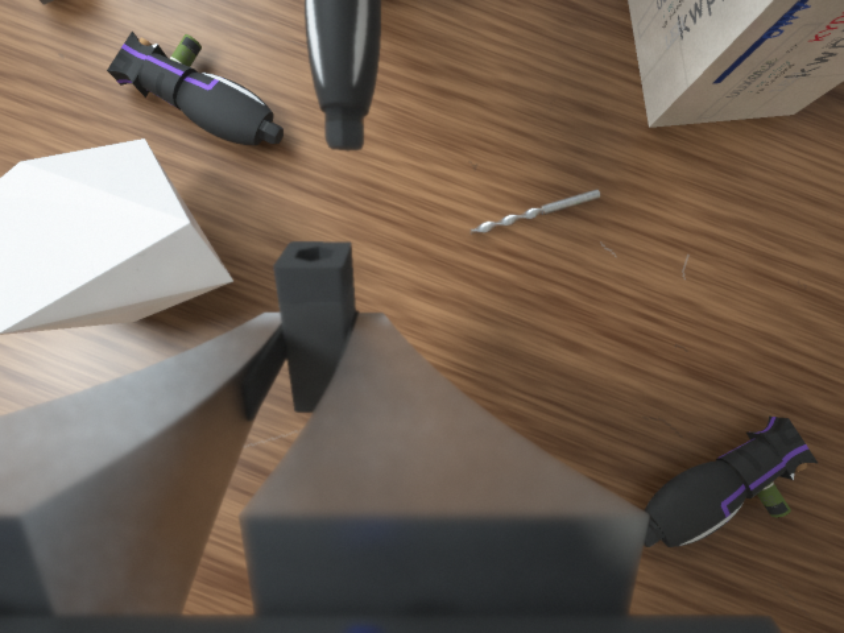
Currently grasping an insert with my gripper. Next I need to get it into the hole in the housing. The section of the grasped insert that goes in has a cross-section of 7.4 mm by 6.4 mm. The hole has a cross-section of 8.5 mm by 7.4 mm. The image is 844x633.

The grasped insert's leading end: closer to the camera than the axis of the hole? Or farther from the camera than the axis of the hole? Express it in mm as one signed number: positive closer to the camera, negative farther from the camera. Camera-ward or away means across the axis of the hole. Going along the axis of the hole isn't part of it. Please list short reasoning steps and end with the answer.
Tip at [345, 148], hole at [314, 253]
Gap along the axis ≈ 20.8 mm
Pushed straight in, it lands at [352, 256]
Its miss has a component of 5.3 px closer to the camera
Scale that way ≈ 1.79 px/mm
Offset = 5.3 / 1.79 = 3.0 mm
Answer: 3.0
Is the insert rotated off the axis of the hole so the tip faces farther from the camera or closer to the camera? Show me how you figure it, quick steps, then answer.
If it were straight, the insert would be seen about 80° from end-on
It's seen about 97° from end-on
Its back end leans 97 - 80 = 17° farther from the camera, so its tip points closer to the camera
Answer: closer
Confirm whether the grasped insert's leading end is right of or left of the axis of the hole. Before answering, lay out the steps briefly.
Tip at [345, 148], hole at [314, 253]
Gap along the axis ≈ 20.8 mm
Pushed straight in, it lands at [352, 256]
Its miss has a component of 37.5 px right
Scale that way ≈ 5.02 px/mm
Offset = 37.5 / 5.02 = 7.5 mm
Answer: right
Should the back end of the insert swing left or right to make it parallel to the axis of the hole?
left
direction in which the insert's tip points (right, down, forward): [-0.02, 0.98, 0.19]
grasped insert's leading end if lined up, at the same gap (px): [303, 146]
